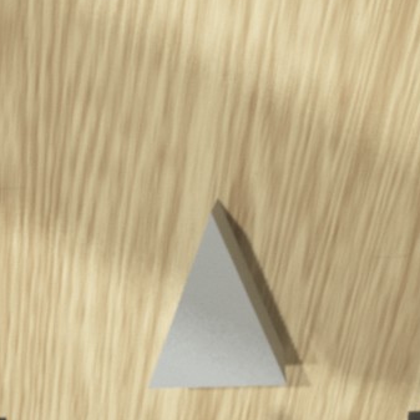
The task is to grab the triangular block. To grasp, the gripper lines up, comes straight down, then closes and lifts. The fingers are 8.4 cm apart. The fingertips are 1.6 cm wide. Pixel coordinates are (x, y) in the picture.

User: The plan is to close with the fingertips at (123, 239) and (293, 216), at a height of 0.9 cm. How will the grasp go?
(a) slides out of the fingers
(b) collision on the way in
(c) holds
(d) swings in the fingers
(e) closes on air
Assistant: c
